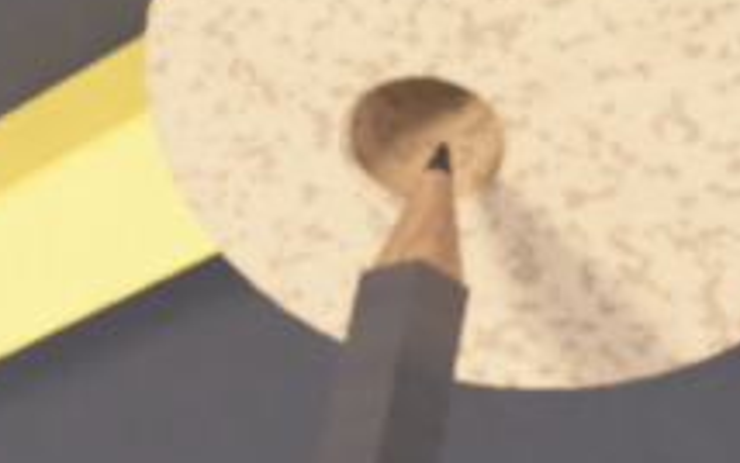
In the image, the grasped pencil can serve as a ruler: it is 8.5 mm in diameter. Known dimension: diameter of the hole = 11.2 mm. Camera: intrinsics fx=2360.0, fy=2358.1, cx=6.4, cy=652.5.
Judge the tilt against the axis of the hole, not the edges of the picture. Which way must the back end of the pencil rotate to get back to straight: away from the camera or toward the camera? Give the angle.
Toward the camera, 4°

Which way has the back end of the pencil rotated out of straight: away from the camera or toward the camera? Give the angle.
Away from the camera, 4°

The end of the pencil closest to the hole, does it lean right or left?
It leans left.

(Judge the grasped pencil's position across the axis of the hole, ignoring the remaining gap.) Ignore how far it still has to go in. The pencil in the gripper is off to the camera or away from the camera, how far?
To the camera, 1.3 mm.

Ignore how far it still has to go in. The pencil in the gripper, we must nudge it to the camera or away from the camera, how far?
Away from the camera, 1.3 mm.

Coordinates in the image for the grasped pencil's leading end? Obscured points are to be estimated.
[443, 146]

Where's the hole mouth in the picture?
[424, 146]

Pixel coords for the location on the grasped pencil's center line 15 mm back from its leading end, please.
[411, 305]

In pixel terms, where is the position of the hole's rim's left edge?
[348, 125]

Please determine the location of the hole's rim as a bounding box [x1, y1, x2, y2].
[346, 81, 505, 208]

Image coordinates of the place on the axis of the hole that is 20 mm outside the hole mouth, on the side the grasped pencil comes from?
[365, 340]

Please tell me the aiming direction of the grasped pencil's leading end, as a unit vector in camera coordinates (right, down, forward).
[0.24, -0.81, 0.53]

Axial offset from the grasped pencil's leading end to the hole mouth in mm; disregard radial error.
1.1 mm

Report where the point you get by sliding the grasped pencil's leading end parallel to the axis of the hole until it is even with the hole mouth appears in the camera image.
[446, 136]

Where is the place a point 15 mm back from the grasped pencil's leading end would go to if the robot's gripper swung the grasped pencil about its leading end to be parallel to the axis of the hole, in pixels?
[400, 291]
